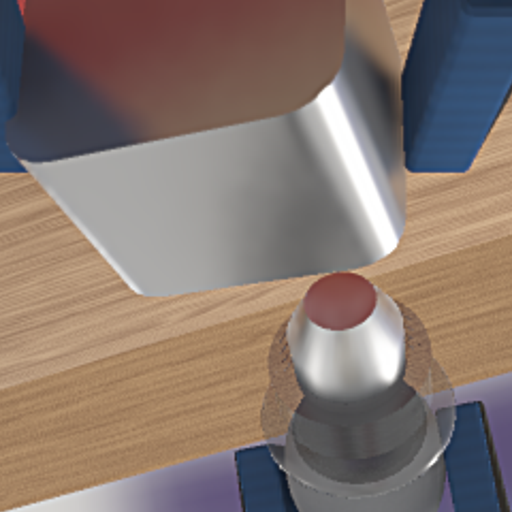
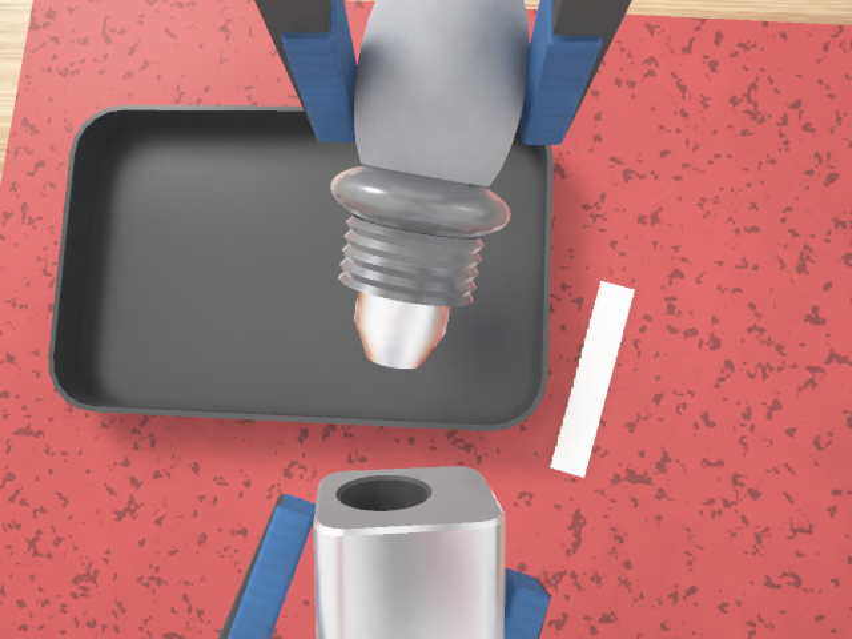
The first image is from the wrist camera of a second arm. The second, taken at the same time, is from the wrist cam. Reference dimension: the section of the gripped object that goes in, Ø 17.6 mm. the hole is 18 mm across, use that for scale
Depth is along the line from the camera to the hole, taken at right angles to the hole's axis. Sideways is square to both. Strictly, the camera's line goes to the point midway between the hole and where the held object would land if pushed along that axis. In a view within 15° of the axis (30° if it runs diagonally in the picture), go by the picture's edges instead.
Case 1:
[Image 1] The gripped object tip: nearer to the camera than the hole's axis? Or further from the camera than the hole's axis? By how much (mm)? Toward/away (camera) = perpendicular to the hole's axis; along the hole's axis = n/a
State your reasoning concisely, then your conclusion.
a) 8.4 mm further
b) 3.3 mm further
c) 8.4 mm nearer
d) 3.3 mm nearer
Image 1: tip at (340, 300), hole at (297, 157)
Image 2: tip at (393, 359), hole at (384, 491)
Let g be the gap along the axis, d the offset away from image 1's camera, and s the offset to the right in image 1
s ≈ -3.6 mm
In image 1 it looks 20.9 mm out along the axis: 0.65 g - 0.76 d - 0.02 s = 20.9
In image 2 it looks 24.6 mm out along the axis: 0.93 g + 0.34 d + 0.13 s = 24.6
Solving: g = 28.2 mm, d = -3.3 mm
Answer: d
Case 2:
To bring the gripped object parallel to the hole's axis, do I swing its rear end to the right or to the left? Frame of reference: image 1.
right
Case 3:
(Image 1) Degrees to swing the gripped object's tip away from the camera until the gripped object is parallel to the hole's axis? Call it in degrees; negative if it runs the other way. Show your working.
Tip at (340, 300)
50 mm back along its center line: (365, 465)
If it were straight, that would be at (409, 429)
The difference has a component of 14.3 px nearer to the camera
At about 4.88 px/mm, that's 14.3 / 4.88 = 2.9 mm
Its rear end leans asin(2.9 / 50) = 3° that way, so its tip points further from the camera
Answer: -3
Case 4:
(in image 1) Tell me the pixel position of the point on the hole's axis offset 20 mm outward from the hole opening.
(339, 243)
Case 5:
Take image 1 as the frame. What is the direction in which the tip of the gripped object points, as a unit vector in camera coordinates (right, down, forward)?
[-0.19, -0.49, -0.85]
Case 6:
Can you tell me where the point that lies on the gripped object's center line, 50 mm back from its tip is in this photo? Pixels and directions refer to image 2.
(440, 90)
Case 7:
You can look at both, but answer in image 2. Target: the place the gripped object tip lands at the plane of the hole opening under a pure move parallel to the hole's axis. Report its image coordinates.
(395, 499)
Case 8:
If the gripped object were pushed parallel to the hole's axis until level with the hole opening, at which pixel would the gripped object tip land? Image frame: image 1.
(280, 190)
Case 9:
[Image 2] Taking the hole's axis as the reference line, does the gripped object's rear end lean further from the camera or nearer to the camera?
nearer
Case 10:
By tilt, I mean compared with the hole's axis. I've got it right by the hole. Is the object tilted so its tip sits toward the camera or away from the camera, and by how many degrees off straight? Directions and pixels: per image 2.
Tip away from the camera, 7°
